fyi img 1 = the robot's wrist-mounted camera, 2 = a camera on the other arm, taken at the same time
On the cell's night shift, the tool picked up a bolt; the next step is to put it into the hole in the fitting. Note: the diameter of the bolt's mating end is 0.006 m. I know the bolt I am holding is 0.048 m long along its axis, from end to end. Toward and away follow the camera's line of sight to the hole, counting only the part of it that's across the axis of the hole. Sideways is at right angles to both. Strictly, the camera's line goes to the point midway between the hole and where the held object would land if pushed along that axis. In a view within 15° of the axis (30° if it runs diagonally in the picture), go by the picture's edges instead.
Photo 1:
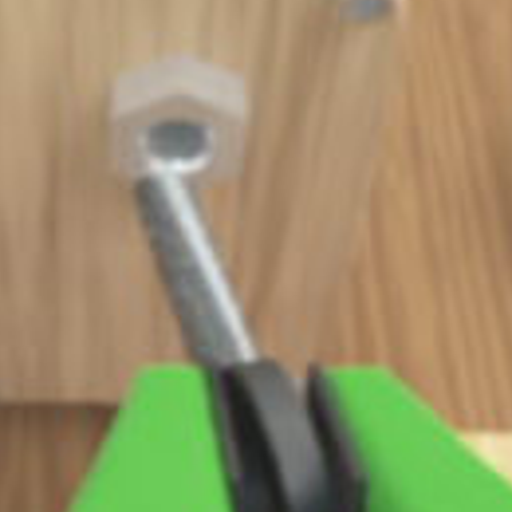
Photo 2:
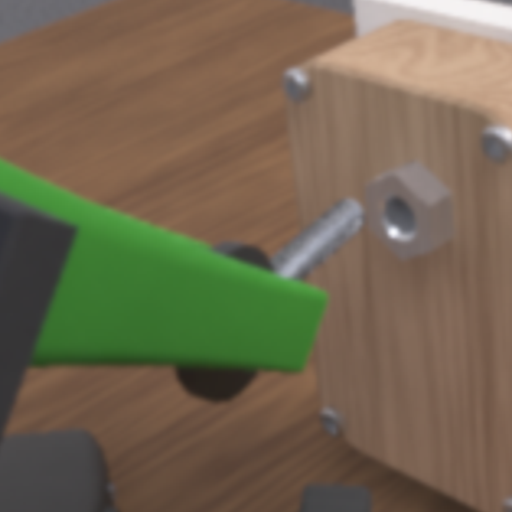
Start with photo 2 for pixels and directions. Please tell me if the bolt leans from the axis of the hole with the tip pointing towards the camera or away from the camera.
Away
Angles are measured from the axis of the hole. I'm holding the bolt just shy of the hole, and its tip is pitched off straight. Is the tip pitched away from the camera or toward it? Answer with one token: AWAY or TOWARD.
AWAY
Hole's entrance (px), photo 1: [177, 146]
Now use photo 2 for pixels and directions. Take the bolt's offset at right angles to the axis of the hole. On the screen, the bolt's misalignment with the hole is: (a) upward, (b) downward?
(a) upward
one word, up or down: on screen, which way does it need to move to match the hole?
down
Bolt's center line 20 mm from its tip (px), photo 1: [214, 337]
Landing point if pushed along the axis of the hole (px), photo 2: [385, 194]
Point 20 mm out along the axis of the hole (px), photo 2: [315, 267]
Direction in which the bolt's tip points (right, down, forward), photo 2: [0.50, -0.33, 0.80]
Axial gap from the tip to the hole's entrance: 9 mm
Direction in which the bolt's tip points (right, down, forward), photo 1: [-0.24, -0.76, 0.60]
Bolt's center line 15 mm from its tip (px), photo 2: [304, 254]
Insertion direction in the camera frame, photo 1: [0.00, -0.81, 0.59]
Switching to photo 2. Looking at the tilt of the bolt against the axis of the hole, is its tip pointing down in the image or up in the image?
Up
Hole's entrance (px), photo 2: [397, 217]
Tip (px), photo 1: [158, 184]
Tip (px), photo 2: [350, 214]
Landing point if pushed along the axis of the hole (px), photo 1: [156, 121]
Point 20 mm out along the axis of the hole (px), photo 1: [182, 296]
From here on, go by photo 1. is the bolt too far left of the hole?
yes
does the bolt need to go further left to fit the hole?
no
